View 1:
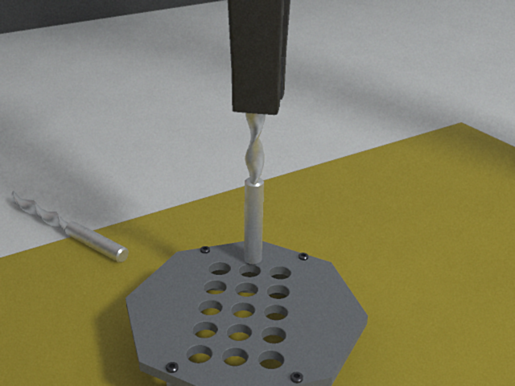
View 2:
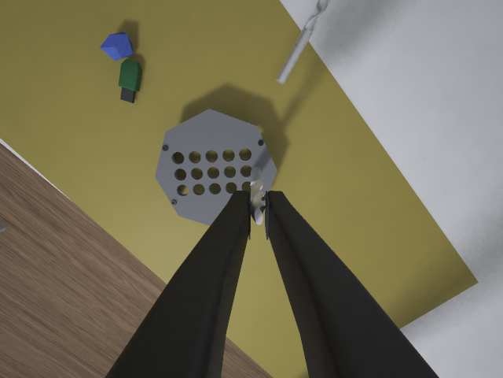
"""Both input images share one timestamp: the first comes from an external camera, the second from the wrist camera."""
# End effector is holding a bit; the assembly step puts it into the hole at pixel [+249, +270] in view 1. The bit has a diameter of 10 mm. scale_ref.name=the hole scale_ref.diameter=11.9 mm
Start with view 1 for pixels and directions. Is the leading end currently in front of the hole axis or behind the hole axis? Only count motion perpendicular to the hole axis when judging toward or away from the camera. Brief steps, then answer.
View 1: leading end at [252, 260], hole at [249, 270]
View 2: leading end at [255, 171], hole at [246, 171]
Let g be the gap along the axis, d the offset away from view 1's camera, and s the offset to the right in view 1
s ≈ 1.6 mm
In view 1 it looks 5.6 mm out along the axis: 0.8 g + 0.6 d = 5.6
In view 2 it looks 9.3 mm across the axis (right is positive): 0.97 d + 0.26 s = 9.3
Solving: g = 0.1 mm, d = 9.2 mm
So: Behind
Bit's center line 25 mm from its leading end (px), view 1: [253, 222]
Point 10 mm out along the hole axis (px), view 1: [249, 255]
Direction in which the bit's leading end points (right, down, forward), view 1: [-0.02, 0.87, 0.50]
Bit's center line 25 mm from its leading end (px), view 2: [256, 177]
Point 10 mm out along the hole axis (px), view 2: [246, 173]
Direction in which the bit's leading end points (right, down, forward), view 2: [0.00, -0.29, 0.96]
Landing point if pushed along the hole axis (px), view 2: [255, 171]
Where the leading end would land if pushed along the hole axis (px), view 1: [252, 260]

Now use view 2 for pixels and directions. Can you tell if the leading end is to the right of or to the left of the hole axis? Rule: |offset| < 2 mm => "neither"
Right
